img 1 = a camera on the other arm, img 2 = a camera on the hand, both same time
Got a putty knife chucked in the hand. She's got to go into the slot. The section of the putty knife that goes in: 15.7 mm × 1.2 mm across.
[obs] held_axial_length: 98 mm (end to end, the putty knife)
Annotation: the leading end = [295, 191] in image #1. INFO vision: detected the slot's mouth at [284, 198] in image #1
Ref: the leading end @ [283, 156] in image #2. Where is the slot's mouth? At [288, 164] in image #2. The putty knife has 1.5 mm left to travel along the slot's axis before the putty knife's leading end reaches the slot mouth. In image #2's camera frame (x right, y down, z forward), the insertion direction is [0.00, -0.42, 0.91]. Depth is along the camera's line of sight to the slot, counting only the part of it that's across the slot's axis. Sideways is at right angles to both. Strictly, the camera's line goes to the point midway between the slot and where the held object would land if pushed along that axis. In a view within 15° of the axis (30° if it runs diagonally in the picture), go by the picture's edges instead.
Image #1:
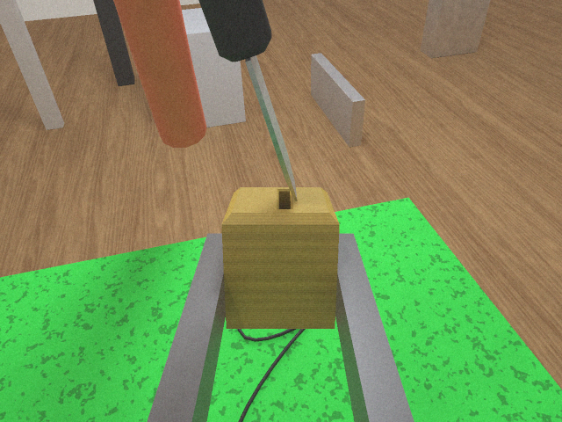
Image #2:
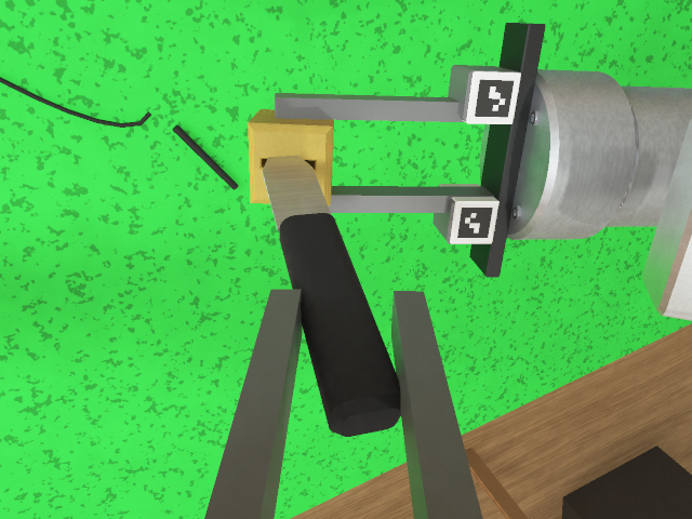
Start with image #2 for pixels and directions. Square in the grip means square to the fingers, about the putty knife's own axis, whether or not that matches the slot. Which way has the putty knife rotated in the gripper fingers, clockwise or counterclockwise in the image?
Clockwise
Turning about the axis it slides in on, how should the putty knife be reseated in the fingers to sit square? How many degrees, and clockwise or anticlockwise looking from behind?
5 degrees anticlockwise
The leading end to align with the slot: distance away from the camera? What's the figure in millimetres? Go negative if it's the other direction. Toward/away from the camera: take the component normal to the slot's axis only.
2.0
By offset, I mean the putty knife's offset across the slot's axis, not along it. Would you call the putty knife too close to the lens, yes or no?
Yes
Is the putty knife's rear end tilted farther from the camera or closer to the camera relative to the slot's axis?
Farther
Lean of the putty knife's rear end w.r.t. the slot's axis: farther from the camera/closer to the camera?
Farther
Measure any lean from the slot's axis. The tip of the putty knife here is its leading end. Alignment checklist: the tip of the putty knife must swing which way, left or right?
right
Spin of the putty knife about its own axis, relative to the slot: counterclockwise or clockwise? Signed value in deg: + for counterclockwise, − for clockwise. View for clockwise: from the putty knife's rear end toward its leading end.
0
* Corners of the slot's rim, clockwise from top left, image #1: [278, 189], [289, 189], [291, 208], [278, 208]
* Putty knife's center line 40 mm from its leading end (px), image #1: [243, 35]
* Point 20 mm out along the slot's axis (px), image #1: [284, 119]
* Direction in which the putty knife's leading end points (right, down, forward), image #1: [0.29, 0.79, 0.54]
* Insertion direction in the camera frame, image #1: [0.00, 0.95, 0.31]
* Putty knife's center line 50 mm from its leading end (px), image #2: [316, 259]
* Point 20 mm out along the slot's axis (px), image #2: [281, 181]
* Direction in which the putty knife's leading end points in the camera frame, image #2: [-0.25, -0.66, 0.71]
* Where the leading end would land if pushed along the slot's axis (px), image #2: [283, 155]
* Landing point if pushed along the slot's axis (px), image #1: [295, 196]
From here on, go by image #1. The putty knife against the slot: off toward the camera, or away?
away
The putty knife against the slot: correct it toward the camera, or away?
toward the camera
